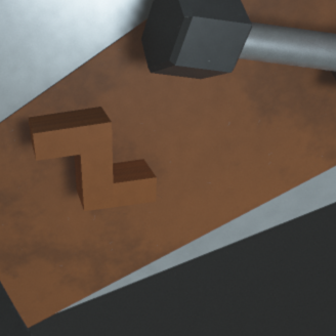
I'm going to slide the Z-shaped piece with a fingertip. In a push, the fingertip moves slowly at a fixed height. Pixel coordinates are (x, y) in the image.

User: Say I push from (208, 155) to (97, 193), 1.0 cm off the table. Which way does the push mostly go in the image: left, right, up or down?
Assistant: left

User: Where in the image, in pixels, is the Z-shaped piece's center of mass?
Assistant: (92, 159)

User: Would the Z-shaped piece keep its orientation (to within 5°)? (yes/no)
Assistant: no
